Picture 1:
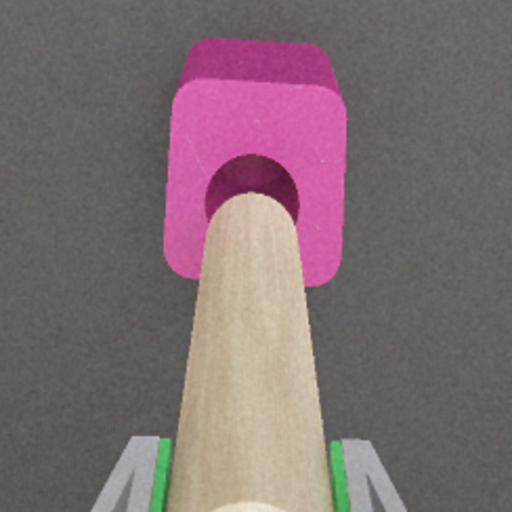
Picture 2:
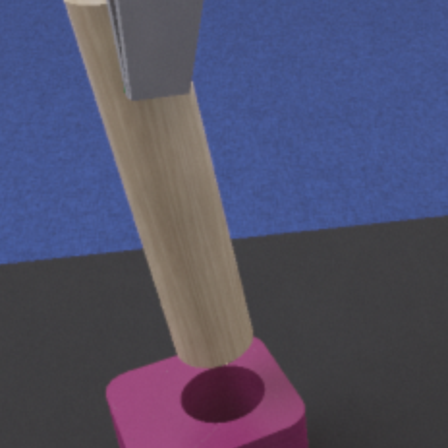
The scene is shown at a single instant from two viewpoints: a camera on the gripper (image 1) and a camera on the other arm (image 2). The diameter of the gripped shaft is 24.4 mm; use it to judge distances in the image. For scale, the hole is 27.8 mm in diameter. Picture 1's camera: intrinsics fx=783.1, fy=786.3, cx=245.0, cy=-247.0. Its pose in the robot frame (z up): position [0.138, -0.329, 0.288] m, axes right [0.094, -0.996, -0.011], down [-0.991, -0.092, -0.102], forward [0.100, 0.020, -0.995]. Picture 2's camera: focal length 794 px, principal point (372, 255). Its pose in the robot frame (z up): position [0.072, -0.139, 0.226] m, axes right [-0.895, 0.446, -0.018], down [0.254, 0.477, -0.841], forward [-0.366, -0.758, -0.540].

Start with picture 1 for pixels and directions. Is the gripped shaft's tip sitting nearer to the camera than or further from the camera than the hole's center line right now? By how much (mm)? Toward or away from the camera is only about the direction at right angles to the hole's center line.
0.3 mm further
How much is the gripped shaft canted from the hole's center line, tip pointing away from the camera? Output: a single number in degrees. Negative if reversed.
5
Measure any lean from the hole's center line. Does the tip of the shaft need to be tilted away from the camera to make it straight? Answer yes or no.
no
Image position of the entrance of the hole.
(252, 204)
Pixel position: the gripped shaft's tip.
(251, 240)
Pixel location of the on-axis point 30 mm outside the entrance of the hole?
(251, 259)
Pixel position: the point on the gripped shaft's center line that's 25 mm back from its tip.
(251, 284)
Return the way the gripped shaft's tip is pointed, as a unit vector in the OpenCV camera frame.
[0.01, 0.19, 0.98]
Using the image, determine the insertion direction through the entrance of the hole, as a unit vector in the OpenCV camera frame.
[0.01, 0.10, 0.99]
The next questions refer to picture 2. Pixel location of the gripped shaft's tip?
(216, 345)
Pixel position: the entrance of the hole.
(223, 393)
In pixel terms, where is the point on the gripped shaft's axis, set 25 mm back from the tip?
(198, 283)
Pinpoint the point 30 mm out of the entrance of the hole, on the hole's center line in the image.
(211, 320)
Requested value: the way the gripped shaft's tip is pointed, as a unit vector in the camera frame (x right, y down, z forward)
[0.10, 0.81, 0.58]
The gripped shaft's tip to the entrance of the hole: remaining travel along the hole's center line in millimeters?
20.0 mm
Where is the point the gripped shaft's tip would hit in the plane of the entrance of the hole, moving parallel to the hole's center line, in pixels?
(223, 393)
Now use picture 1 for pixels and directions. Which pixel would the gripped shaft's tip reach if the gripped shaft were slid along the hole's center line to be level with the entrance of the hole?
(251, 205)
